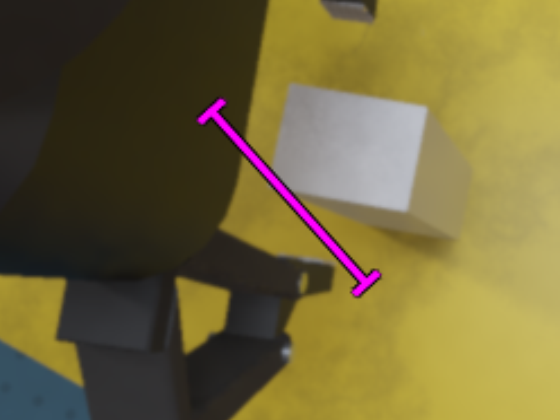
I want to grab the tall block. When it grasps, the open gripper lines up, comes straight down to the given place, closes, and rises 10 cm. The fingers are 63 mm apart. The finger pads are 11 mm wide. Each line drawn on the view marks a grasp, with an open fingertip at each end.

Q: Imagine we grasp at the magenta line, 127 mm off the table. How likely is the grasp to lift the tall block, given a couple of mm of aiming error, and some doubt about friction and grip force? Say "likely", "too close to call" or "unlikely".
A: unlikely
